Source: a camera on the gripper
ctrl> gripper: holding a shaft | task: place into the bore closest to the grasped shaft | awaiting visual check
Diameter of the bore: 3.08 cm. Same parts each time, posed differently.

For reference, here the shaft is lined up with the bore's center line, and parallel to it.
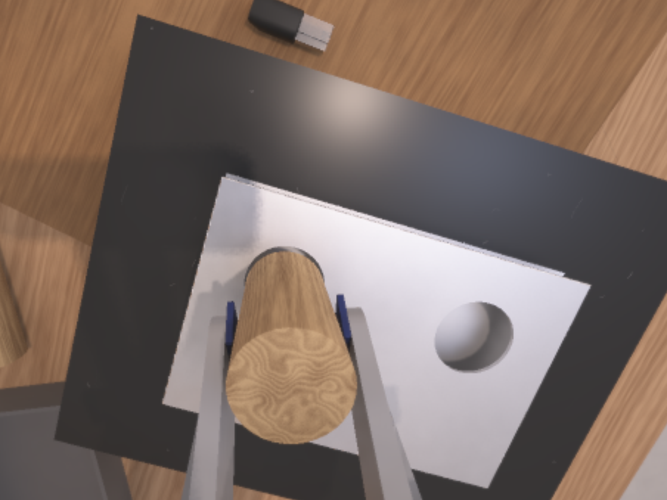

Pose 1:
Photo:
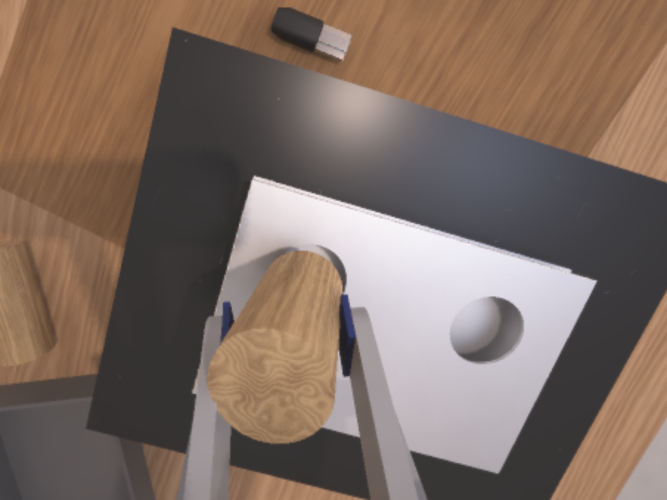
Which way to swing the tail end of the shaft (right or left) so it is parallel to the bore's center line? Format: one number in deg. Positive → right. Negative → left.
10.3
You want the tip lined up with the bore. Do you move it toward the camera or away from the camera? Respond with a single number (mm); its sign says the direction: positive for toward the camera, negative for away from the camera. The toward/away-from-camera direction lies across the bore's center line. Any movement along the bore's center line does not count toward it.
-3
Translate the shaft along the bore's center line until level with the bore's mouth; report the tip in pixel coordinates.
[299, 275]

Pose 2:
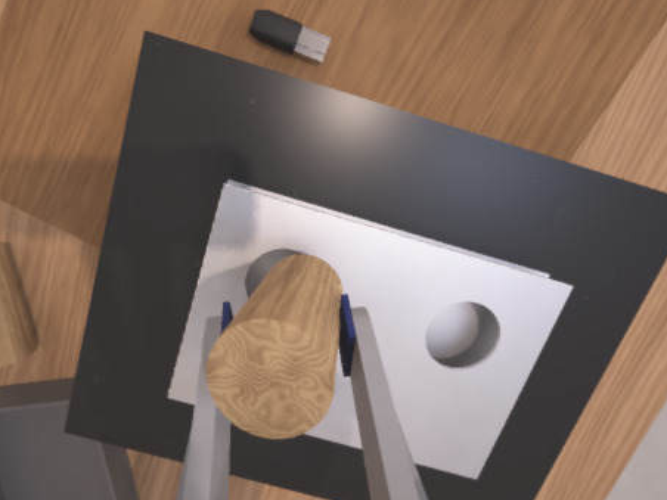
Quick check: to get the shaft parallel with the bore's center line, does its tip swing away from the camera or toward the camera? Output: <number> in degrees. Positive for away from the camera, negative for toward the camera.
-3.5
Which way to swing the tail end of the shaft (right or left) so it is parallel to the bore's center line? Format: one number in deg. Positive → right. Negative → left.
10.2
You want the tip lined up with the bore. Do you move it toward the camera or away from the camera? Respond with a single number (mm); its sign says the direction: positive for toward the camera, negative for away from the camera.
-1
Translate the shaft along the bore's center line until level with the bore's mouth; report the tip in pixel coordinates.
[300, 280]

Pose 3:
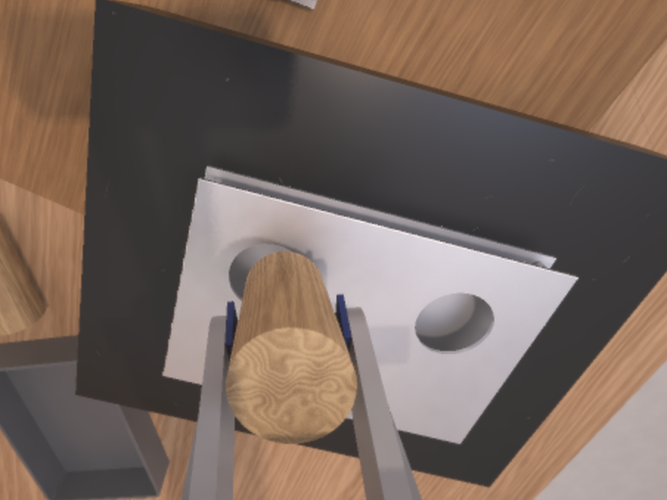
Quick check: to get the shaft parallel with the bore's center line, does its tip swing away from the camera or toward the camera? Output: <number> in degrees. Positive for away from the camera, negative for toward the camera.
-13.3
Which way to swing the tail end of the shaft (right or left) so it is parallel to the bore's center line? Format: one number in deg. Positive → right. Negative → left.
-1.8
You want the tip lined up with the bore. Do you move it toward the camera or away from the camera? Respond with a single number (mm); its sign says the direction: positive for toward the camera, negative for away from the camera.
-2
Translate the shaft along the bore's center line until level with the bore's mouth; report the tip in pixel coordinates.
[285, 276]

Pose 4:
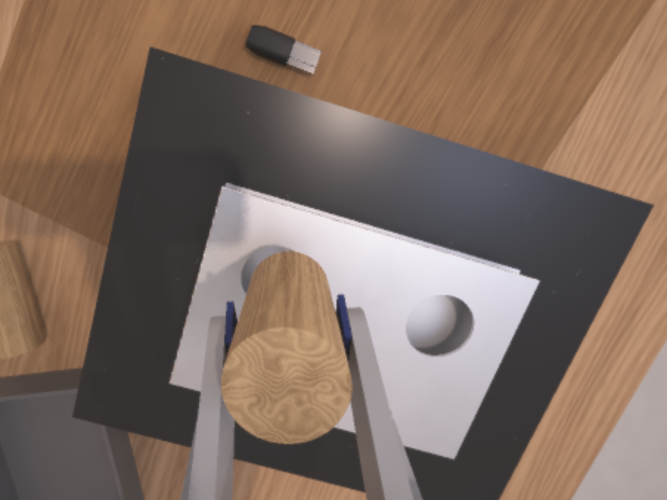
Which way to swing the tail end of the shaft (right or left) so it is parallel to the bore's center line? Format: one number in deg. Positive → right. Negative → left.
2.6
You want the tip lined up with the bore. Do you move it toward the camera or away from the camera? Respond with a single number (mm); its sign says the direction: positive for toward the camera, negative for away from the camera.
-6
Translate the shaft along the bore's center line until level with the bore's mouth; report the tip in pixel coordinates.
[286, 266]

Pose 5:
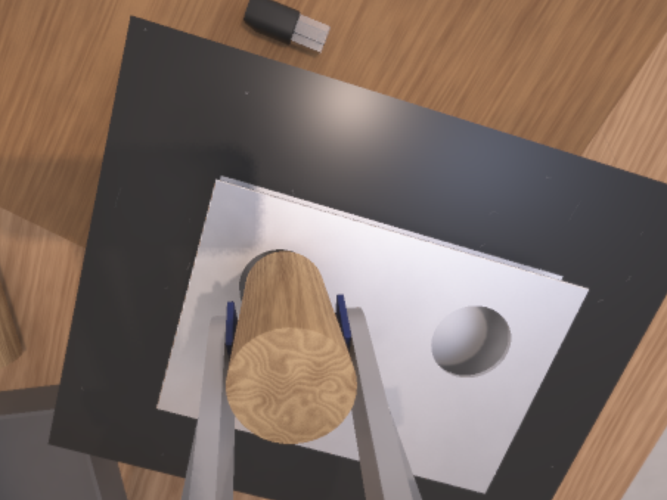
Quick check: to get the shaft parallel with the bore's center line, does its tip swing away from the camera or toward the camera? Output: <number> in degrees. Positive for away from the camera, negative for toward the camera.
0.0
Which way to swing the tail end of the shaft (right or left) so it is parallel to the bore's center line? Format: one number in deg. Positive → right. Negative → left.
0.0
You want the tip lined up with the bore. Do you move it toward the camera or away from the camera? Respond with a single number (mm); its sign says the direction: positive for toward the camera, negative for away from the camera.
-1
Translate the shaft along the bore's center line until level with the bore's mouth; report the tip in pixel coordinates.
[284, 286]
